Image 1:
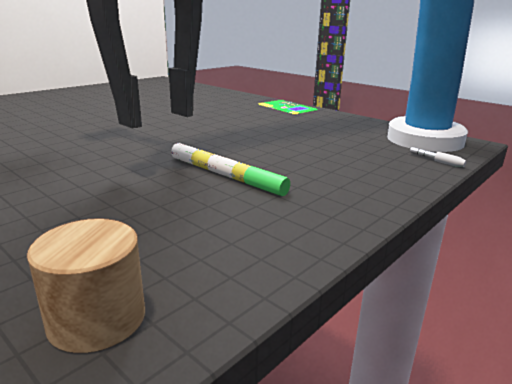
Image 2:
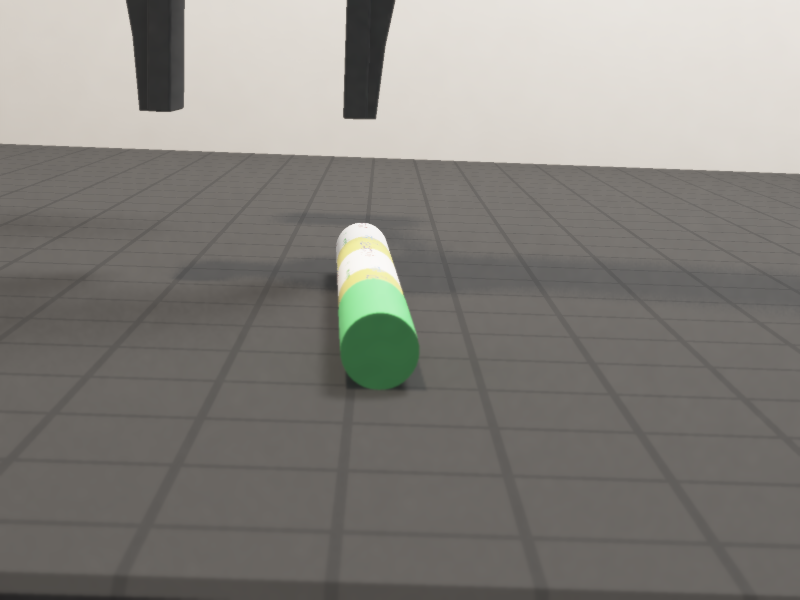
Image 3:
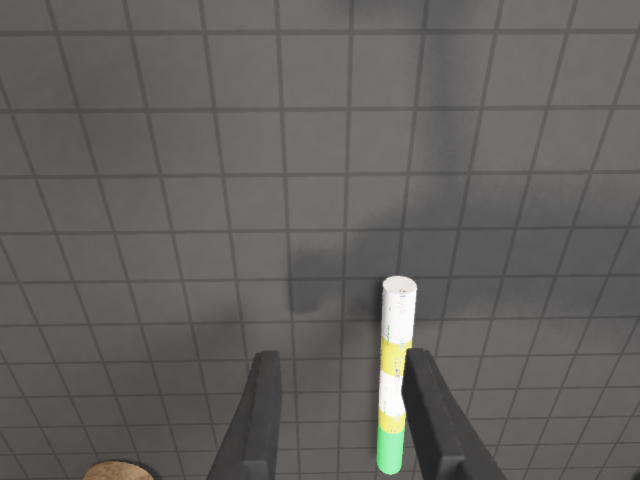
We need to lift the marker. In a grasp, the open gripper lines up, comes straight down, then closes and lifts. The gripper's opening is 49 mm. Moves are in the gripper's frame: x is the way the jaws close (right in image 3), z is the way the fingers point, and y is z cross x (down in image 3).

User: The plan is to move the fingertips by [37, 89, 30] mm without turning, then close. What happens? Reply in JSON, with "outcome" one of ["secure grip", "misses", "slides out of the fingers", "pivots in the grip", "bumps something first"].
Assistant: {"outcome": "misses"}

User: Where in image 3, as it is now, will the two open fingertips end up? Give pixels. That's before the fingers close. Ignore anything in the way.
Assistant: [355, 443] and [439, 441]
